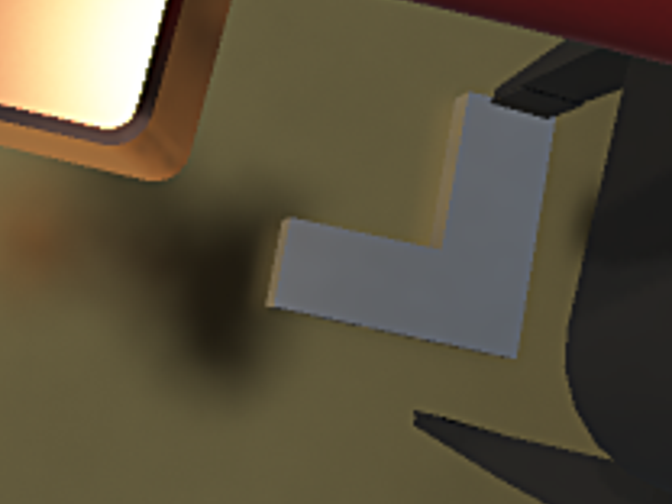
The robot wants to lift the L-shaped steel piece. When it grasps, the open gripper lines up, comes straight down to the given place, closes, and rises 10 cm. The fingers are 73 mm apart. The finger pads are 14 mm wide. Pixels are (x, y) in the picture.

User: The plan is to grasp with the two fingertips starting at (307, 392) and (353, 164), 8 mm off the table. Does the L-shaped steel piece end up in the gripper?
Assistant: Yes.
